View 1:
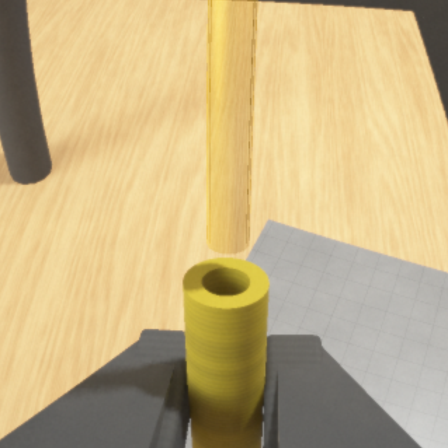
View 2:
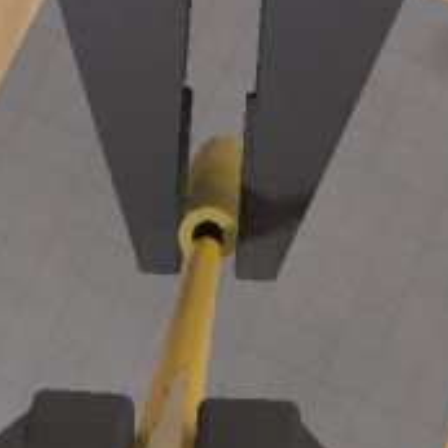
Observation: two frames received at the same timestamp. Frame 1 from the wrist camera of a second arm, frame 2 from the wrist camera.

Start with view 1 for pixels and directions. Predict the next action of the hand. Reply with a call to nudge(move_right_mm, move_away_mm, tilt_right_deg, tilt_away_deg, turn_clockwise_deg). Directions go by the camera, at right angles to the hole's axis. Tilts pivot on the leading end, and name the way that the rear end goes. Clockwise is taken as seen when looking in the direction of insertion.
nudge(-0.2, -1.7, 0, 0, 0)
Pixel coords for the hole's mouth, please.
(226, 281)
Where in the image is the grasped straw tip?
(228, 242)
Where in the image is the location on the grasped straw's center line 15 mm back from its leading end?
(230, 102)
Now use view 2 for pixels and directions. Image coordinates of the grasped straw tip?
(206, 251)
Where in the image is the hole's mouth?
(208, 236)
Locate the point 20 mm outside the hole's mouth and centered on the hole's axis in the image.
(203, 257)
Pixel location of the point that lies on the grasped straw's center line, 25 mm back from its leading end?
(199, 281)
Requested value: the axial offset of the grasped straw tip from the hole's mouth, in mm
3.7 mm
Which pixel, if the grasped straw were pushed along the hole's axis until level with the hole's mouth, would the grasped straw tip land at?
(206, 248)
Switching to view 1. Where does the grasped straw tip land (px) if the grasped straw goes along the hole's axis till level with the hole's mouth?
(227, 271)
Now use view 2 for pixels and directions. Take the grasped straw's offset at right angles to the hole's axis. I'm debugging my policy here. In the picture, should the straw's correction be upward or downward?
Upward
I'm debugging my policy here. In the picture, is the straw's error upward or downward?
Downward
